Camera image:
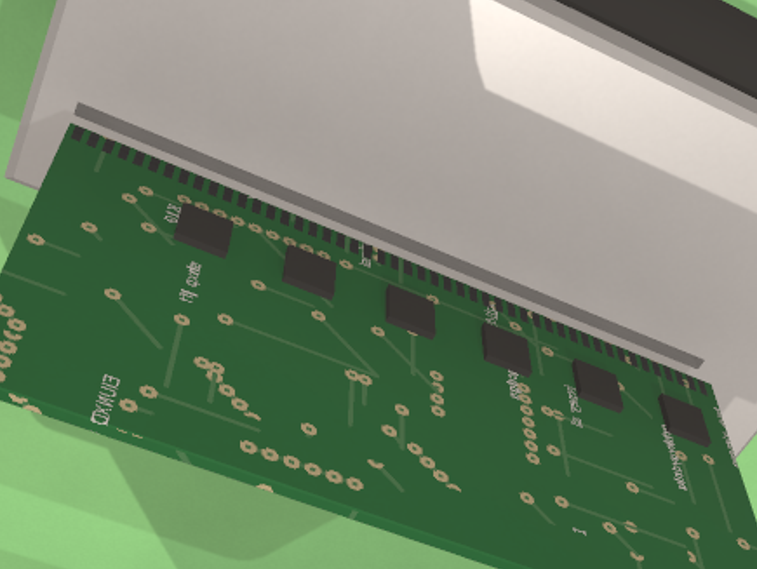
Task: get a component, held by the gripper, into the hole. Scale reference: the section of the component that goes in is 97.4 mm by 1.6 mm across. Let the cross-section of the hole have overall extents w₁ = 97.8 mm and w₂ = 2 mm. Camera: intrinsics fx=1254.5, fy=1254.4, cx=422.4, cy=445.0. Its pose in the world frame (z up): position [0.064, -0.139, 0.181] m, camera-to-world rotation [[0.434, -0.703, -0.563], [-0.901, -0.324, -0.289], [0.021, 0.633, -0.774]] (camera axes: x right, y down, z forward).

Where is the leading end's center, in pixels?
(414, 267)
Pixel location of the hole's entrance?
(413, 246)
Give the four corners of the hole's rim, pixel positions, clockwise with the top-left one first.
(94, 108), (693, 355), (686, 364), (89, 121)
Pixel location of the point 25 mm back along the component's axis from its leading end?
(416, 373)
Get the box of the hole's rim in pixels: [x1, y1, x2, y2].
[89, 108, 693, 364]
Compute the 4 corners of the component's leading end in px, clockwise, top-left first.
(90, 129), (696, 377), (690, 385), (86, 140)
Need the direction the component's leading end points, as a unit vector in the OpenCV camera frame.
[-0.02, -0.63, 0.78]
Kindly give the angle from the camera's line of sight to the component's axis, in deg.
31.0
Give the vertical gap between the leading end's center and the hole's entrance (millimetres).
6
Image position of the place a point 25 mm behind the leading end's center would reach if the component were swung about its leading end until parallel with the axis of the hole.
(417, 373)
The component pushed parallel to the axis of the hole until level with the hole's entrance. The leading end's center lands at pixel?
(413, 246)
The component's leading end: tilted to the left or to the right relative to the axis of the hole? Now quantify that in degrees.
0.2 degrees right
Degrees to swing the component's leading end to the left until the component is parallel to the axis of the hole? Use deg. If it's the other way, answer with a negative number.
0.2
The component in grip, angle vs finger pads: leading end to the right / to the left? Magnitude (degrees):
1.6 degrees left
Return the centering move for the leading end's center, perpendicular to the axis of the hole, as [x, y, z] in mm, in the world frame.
[0.0, 0.0, 0.0]
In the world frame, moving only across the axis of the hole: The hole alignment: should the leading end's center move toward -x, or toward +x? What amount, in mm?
0 mm
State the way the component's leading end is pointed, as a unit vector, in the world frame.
[0.00, 0.00, -1.00]
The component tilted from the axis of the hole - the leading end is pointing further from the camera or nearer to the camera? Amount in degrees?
0.2 degrees further
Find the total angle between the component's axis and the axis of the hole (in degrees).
0.2
